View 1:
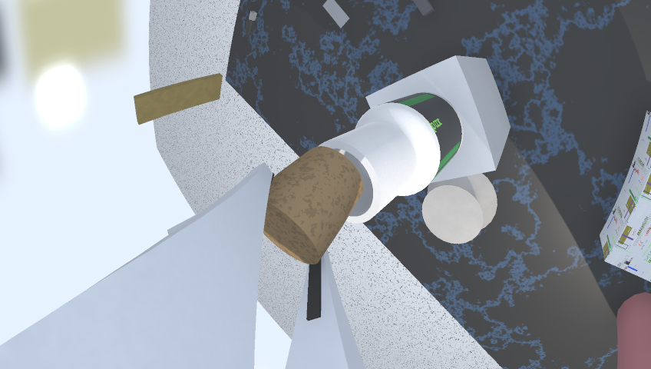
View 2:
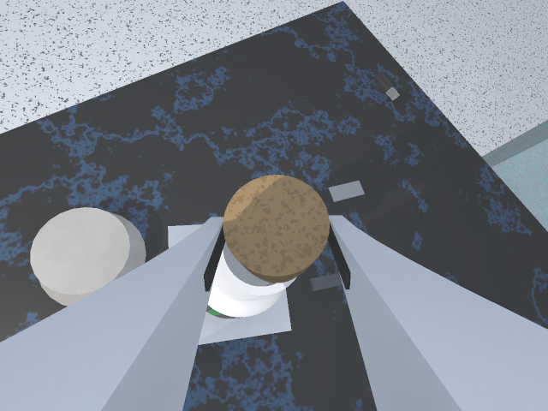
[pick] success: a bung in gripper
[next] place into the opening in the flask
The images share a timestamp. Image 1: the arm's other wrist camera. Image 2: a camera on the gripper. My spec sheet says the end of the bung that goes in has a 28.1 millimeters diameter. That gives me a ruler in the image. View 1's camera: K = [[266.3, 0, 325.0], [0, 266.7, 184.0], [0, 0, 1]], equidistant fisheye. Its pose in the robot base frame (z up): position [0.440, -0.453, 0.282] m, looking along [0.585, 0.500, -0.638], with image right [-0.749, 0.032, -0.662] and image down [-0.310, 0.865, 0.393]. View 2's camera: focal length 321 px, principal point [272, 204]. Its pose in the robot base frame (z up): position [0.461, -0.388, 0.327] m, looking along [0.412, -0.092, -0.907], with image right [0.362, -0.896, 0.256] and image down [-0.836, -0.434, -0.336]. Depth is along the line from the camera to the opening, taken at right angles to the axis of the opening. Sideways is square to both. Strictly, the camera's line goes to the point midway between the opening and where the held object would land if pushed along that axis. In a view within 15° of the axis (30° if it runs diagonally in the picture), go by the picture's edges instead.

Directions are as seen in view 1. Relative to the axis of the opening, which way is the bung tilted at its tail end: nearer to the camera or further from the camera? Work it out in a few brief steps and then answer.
If it were straight, the bung would be seen about 48° from end-on
It's seen about 55° from end-on
Its tail end leans 55 - 48 = 7° further from the camera, so its leading end points nearer to the camera
Answer: further

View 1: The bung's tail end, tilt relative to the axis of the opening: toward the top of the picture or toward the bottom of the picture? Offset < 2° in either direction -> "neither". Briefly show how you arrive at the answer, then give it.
Leading end at [333, 174]
20 mm back along its center line: [299, 211]
If it were straight, that would be at [293, 198]
The difference has a component of 15.3 px toward the bottom of the picture
At about 3.07 px/mm, that's 15.3 / 3.07 = 5.0 mm
Its tail end leans asin(5.0 / 20) = 14° that way, so its leading end points toward the top of the picture
Answer: down

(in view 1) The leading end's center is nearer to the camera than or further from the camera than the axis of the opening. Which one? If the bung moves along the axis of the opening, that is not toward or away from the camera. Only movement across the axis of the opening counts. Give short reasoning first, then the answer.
View 1: leading end at [333, 174], opening at [342, 183]
View 2: leading end at [276, 248], opening at [261, 247]
Let g be the gap along the axis, d the offset away from view 1's camera, and s the offset downward in view 1
s ≈ -4.6 mm
In view 1 it looks 1.0 mm out along the axis: 0.73 g + 0.68 d + 0.02 s = 1.0
In view 2 it looks 4.1 mm across the axis (down is positive): -0.89 d - 0.45 s = 4.1
Solving: g = 3.6 mm, d = -2.3 mm
Answer: nearer
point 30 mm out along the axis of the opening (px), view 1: [282, 221]
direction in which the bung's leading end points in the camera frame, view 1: [0.57, -0.63, 0.53]
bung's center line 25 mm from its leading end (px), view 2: [276, 227]
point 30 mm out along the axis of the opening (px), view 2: [284, 225]
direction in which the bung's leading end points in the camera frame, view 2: [0.01, 0.36, 0.93]
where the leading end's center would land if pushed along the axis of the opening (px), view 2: [274, 250]
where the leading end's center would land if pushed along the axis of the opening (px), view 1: [339, 171]

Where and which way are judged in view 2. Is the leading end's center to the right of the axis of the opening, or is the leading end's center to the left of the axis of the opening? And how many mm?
right, 5.1 mm
